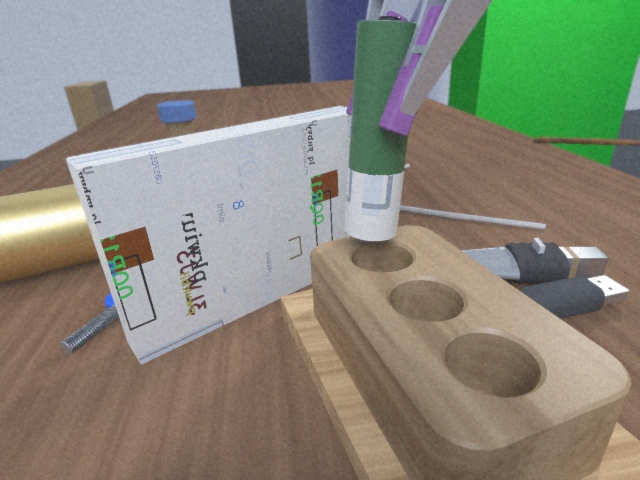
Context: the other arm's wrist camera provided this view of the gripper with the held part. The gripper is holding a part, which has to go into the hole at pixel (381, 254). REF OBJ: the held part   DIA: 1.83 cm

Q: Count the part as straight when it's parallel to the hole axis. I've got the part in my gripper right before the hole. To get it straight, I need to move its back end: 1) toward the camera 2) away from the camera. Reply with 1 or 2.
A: 1
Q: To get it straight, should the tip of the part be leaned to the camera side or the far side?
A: Lean it 2° to the far side.
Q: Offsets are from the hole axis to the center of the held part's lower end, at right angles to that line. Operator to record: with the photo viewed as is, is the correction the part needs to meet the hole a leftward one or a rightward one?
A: Rightward
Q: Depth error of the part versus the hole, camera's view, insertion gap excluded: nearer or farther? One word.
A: farther
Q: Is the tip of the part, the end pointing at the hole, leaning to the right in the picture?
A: No
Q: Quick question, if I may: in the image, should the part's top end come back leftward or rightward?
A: It should come back 5° leftward.
